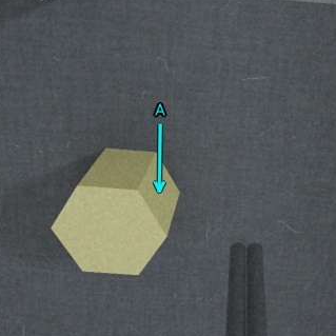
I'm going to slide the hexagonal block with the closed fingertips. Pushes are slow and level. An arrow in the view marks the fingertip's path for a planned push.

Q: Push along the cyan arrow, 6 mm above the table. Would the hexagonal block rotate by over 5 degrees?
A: Yes.
